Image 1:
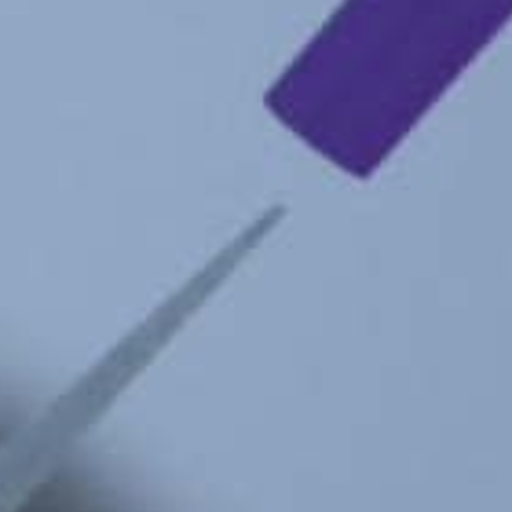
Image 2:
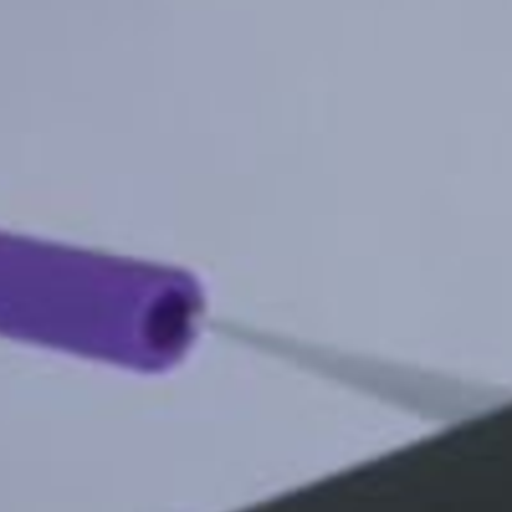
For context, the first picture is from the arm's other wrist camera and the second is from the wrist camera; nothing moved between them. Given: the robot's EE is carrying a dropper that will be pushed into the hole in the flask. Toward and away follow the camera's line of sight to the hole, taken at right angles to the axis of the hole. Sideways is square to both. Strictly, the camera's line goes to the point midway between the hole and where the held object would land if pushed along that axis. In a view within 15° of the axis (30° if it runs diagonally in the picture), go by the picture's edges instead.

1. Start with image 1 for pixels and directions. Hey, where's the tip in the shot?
(281, 206)
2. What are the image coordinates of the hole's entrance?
(312, 139)
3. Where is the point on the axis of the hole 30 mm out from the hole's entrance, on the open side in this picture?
(101, 382)
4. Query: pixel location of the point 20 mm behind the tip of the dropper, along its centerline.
(126, 360)
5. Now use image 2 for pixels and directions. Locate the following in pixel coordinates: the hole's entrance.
(168, 320)
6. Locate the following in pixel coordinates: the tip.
(192, 318)
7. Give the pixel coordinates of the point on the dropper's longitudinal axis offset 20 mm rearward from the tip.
(340, 365)
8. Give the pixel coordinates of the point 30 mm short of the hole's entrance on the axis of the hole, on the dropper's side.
(389, 371)
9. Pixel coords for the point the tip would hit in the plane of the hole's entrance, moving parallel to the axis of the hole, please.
(151, 308)
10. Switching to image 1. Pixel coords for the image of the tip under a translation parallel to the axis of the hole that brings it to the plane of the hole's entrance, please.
(326, 155)
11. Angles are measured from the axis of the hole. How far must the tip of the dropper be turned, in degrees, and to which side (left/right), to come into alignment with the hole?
4 degrees, left
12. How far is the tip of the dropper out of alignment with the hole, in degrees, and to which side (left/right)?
4 degrees, right
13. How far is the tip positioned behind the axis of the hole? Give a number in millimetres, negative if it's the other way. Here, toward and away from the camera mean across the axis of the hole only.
-2.5
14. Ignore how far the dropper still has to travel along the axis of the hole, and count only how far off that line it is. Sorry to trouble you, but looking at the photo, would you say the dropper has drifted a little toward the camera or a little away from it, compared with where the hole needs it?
toward
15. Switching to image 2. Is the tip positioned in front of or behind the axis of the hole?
In front
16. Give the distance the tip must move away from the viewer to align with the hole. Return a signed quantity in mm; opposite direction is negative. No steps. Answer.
3.0
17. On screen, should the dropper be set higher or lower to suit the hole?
lower
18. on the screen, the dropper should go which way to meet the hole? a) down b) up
a
